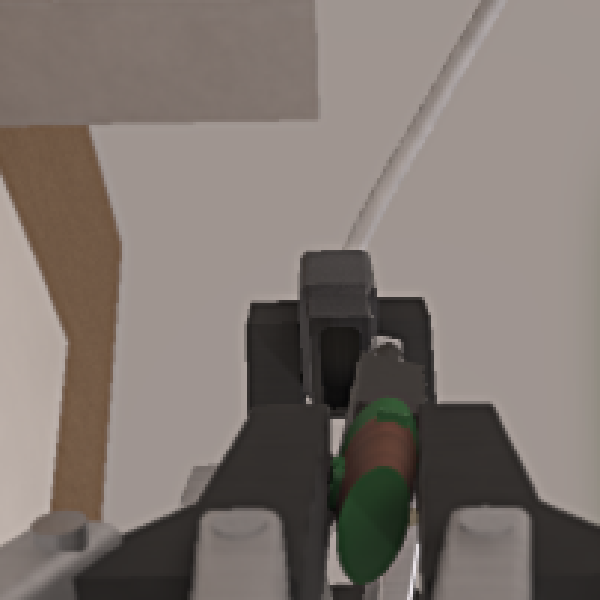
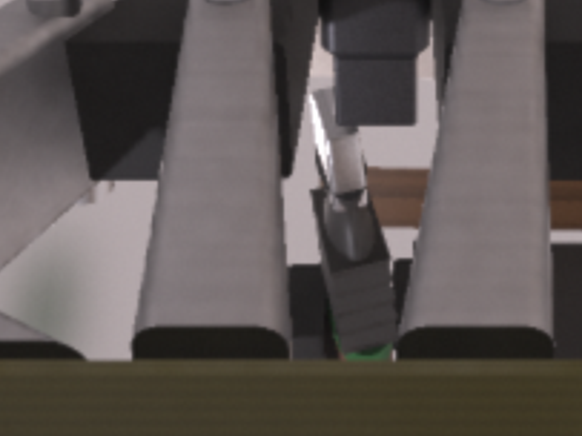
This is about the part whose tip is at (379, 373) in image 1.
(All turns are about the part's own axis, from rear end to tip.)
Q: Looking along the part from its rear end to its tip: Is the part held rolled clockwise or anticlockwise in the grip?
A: clockwise
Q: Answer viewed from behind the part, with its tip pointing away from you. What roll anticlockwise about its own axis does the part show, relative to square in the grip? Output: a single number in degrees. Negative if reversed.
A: -14
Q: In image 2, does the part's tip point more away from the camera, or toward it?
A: toward
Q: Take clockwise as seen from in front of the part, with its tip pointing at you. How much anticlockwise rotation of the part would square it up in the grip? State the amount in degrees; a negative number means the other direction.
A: -14
